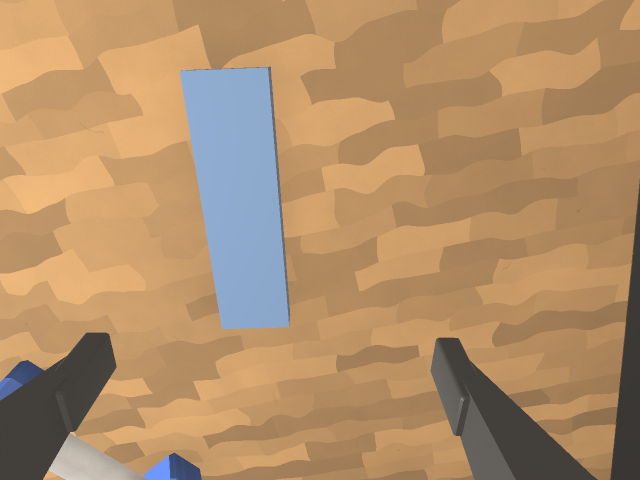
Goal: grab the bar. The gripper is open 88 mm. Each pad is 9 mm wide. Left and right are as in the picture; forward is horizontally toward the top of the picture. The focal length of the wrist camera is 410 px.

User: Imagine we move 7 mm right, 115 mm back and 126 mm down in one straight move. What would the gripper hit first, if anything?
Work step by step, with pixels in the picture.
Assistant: Path of the gripper's tip: (274, 352) to (310, 364)
Height above the table: 144 mm to 18 mm
Nothing is in the way.
Answer: Nothing

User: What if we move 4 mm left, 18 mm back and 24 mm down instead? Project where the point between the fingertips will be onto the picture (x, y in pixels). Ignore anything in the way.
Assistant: (272, 347)

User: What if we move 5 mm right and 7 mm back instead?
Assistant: (293, 370)

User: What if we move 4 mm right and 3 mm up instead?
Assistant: (289, 360)

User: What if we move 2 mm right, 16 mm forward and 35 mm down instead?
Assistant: (286, 246)
